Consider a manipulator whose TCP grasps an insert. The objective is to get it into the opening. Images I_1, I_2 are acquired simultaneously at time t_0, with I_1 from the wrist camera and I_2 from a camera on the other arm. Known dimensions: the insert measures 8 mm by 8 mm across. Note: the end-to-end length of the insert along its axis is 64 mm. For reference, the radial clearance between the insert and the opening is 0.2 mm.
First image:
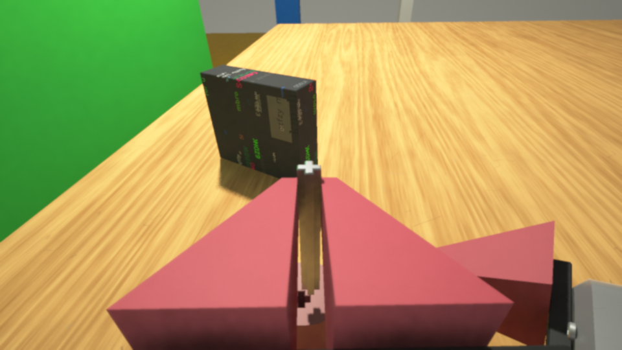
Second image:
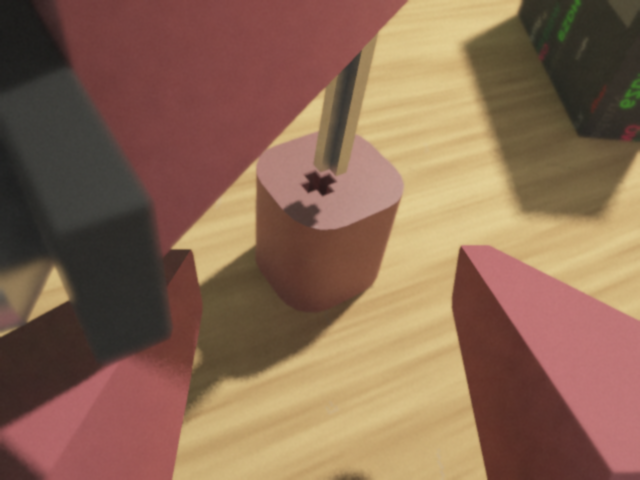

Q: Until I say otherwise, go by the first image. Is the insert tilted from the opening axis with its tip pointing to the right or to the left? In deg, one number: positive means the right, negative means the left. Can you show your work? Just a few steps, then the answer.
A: Tip at (310, 287)
50 mm back along its center line: (309, 200)
If it were straight, that would be at (306, 202)
The difference has a component of 3.3 px to the right
At about 2.81 px/mm, that's 3.3 / 2.81 = 1.2 mm
Its back end leans asin(1.2 / 50) = 1° that way, so its tip points to the left
=> -1

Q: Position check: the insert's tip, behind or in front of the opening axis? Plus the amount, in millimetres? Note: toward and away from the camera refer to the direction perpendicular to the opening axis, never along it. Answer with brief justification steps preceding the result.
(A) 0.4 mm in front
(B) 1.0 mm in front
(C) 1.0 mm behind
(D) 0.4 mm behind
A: The first image: tip at (310, 287), opening at (301, 299)
The second image: tip at (331, 164), opening at (318, 182)
Let g be the gap along the axis, d the offset away from the first image's camera, and s the offset to the right in the first image
s ≈ 4.6 mm
In the first image it looks 4.4 mm out along the axis: 0.54 g + 0.84 d - 0.02 s = 4.4
In the second image it looks 2.3 mm across the axis (right is positive): 0.75 d + 0.67 s = 2.3
Solving: g = 9.9 mm, d = -1.0 mm
=> B

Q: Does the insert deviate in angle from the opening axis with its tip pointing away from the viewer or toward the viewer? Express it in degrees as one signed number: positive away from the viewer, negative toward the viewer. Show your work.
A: If it were straight, the insert would be seen about 34° from end-on
It's seen about 36° from end-on
Its back end leans 36 - 34 = 2° away from the viewer, so its tip points toward the viewer
=> -2

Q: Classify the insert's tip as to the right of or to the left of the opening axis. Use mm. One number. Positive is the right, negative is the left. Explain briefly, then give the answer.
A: Tip at (310, 287), opening at (301, 299)
Gap along the axis ≈ 10.1 mm
Pushed straight in, it lands at (311, 300)
Its miss has a component of 9.9 px to the right
Scale that way ≈ 2.13 px/mm
Offset = 9.9 / 2.13 = 4.6 mm
=> +4.6
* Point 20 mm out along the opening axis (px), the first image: (299, 272)
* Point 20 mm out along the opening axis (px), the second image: (327, 117)
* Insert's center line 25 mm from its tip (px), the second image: (349, 69)
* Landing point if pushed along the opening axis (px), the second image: (326, 195)

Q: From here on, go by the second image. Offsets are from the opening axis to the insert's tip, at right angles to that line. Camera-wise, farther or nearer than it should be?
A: Nearer

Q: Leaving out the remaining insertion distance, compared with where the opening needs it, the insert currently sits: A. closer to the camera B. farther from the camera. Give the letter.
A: A
